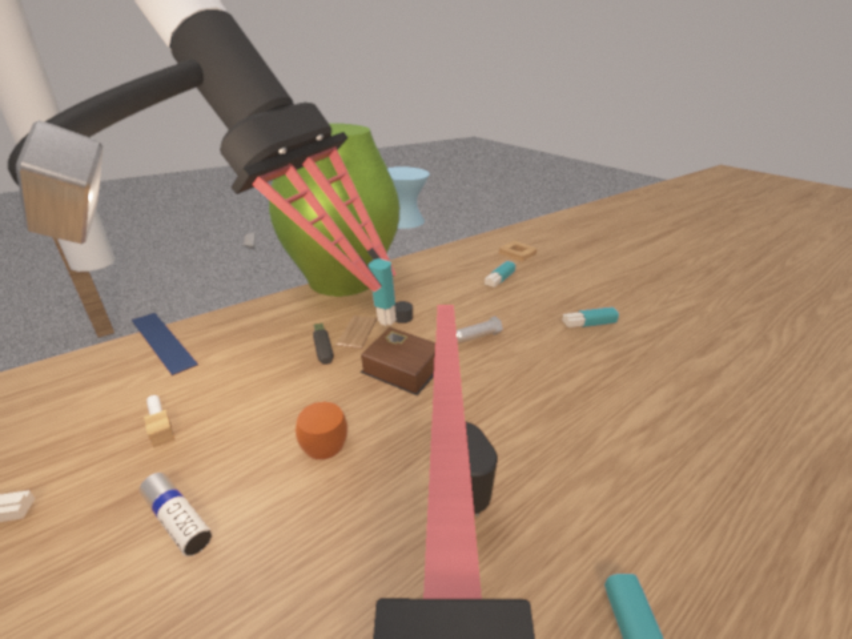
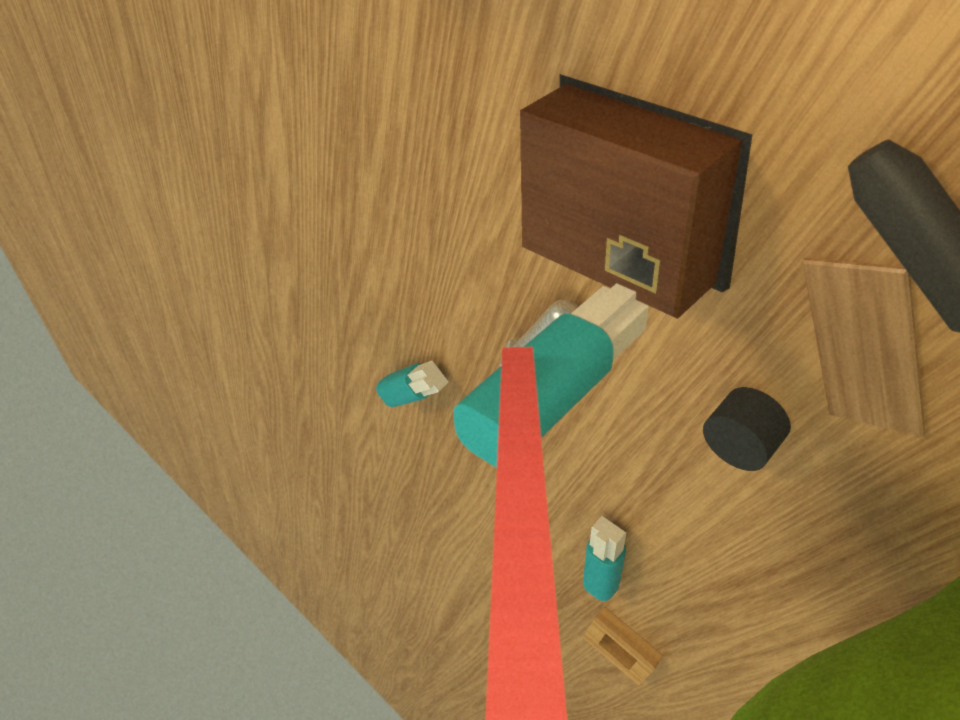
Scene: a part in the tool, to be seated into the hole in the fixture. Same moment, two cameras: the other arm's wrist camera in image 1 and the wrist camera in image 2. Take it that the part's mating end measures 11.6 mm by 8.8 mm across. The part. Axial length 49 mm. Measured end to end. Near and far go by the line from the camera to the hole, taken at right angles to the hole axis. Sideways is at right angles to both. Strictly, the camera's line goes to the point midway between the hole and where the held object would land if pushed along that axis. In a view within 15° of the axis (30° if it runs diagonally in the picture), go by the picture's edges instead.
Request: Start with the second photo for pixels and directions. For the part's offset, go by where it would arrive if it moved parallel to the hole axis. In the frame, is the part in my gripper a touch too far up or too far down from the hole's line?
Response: down
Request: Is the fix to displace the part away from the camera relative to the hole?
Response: Yes
